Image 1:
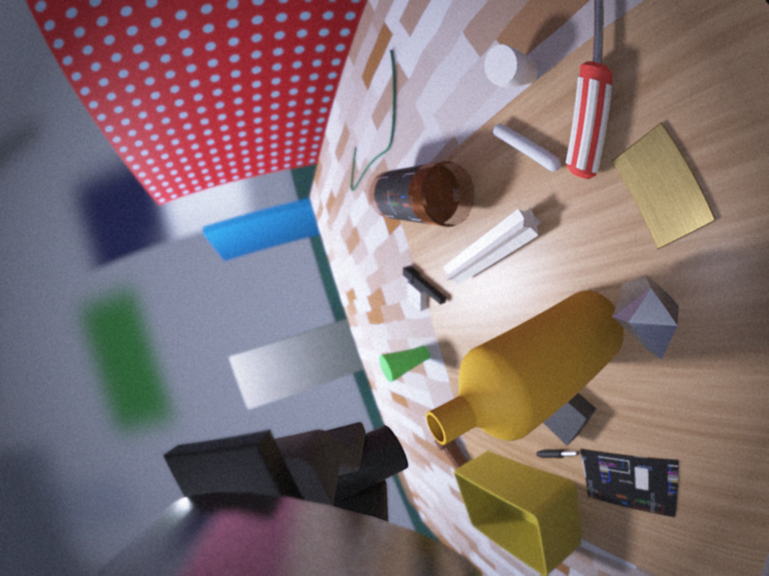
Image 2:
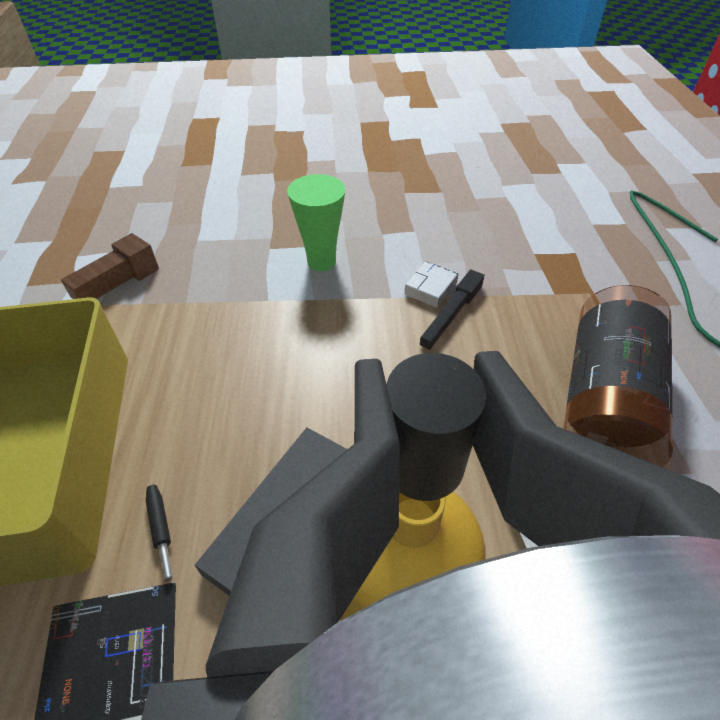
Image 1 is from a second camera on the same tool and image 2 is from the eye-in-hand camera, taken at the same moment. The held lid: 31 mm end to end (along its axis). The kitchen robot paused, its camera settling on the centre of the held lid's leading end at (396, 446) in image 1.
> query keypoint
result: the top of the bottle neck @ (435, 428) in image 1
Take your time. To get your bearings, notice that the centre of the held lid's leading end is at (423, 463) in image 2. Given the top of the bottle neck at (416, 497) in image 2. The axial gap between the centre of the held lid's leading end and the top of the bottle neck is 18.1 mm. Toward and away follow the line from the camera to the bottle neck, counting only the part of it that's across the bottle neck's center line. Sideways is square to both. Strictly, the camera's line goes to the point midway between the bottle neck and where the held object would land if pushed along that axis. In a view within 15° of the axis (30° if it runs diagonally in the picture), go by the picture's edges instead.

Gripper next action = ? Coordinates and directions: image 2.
It's lined up and straight, so slide it straight on.
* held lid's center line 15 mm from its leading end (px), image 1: (362, 462)
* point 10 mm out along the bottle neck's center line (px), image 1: (414, 439)
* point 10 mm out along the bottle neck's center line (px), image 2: (419, 479)
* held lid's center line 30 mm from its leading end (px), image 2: (435, 393)
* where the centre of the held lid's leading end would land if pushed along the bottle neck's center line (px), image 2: (417, 496)
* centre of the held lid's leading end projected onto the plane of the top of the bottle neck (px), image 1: (434, 427)
